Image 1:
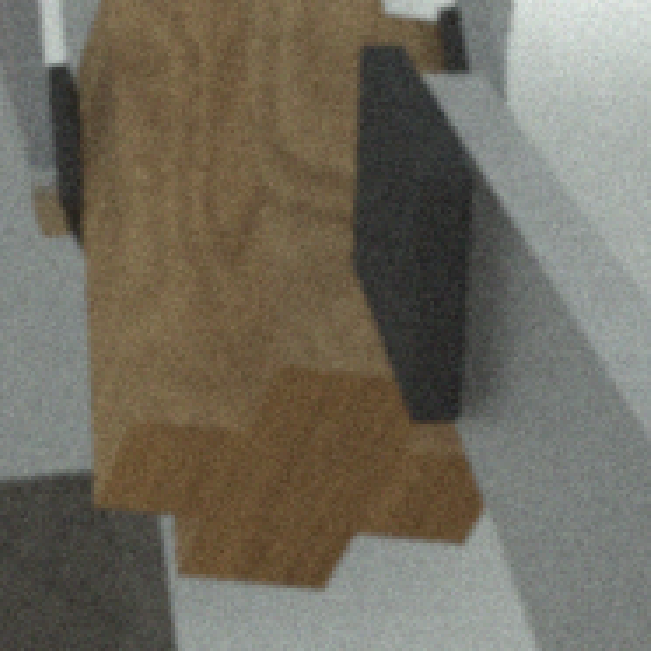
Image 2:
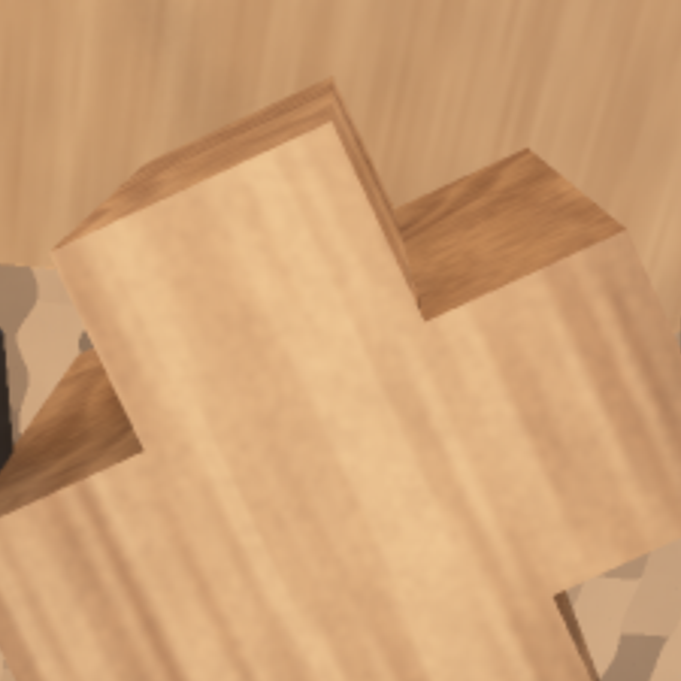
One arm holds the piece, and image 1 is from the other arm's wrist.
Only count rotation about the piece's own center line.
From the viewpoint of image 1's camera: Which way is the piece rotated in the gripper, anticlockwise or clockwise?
Clockwise
